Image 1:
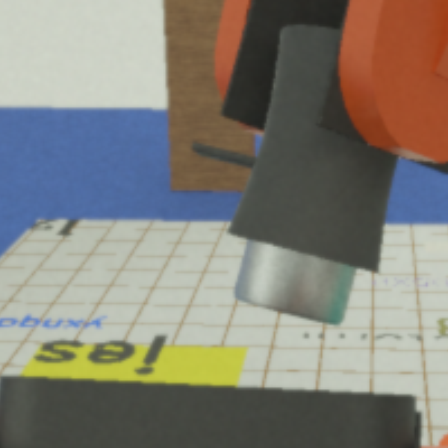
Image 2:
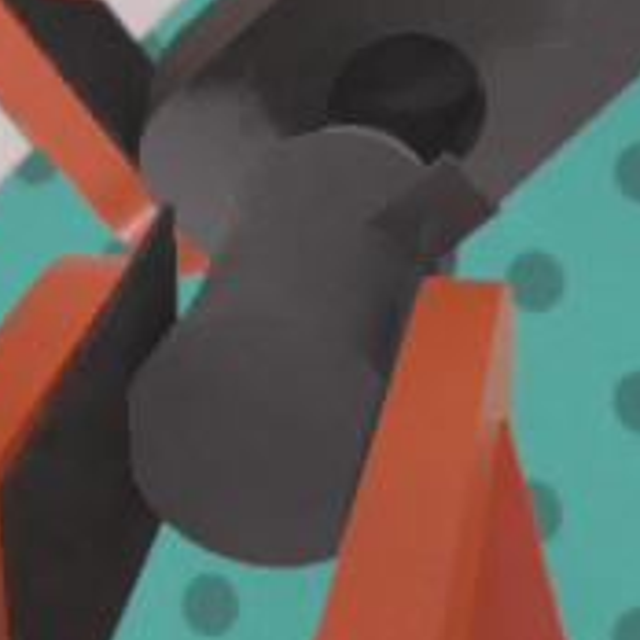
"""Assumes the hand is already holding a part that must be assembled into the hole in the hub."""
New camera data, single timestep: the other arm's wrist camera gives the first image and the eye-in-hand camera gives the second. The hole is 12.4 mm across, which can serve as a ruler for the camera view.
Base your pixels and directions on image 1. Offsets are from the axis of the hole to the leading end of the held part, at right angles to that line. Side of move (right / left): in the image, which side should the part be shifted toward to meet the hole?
Left
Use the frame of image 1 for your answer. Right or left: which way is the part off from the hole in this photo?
It's off to the right.
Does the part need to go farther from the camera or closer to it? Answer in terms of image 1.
Farther from the camera, by 1 mm.
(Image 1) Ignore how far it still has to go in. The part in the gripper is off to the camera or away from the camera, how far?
To the camera, 1 mm.
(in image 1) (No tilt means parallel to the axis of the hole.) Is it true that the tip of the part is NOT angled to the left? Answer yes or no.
no
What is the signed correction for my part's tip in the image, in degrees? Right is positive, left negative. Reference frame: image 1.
11.4°
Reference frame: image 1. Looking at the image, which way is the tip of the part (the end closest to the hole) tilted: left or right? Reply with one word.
left
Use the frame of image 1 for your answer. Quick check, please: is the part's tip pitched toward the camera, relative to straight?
No
